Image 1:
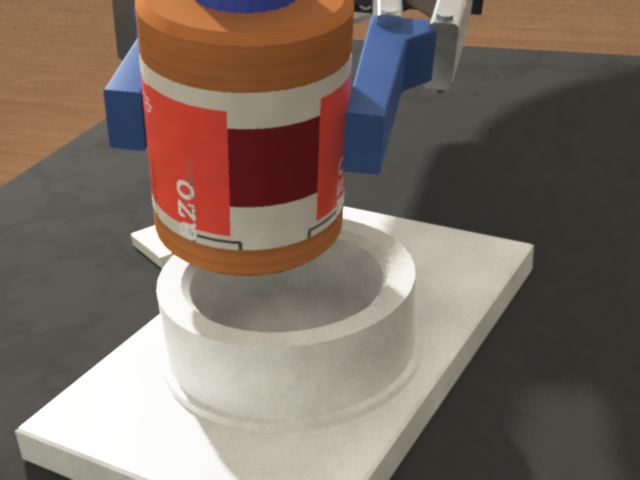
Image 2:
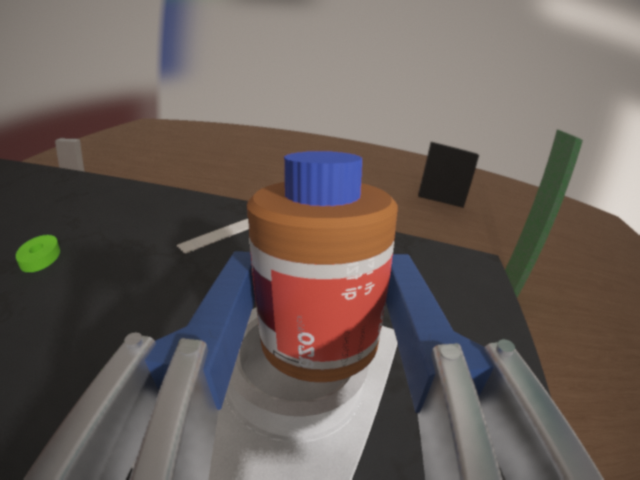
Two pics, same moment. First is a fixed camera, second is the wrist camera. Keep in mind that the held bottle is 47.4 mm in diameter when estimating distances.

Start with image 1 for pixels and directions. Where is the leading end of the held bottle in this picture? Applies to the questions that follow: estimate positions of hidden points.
[249, 223]
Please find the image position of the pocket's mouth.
[285, 272]
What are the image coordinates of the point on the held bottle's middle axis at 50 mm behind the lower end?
[246, 39]
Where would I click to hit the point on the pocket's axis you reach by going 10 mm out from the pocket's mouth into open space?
[283, 238]
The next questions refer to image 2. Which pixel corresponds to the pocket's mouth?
[295, 350]
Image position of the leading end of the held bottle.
[319, 341]
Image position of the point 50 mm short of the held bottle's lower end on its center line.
[321, 226]
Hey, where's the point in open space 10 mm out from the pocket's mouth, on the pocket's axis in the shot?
[297, 335]
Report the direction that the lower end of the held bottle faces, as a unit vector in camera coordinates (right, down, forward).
[-0.01, 0.91, 0.41]
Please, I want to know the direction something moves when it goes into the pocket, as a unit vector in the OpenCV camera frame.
[-0.11, 0.85, 0.51]
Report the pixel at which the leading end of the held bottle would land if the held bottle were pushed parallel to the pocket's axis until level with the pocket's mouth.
[316, 359]
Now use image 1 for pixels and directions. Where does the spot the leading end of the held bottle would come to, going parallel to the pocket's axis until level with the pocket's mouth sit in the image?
[253, 264]
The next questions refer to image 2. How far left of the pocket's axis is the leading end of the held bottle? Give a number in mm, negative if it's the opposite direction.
-9
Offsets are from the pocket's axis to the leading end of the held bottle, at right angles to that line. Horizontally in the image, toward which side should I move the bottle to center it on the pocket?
The left.
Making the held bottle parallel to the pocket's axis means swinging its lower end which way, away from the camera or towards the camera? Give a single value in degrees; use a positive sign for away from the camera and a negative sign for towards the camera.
+6.2
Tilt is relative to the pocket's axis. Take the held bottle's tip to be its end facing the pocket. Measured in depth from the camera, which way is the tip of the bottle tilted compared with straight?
Toward the camera
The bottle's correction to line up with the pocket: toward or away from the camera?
Away
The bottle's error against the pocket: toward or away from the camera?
Toward
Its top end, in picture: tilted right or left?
left
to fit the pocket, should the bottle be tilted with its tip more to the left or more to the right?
left
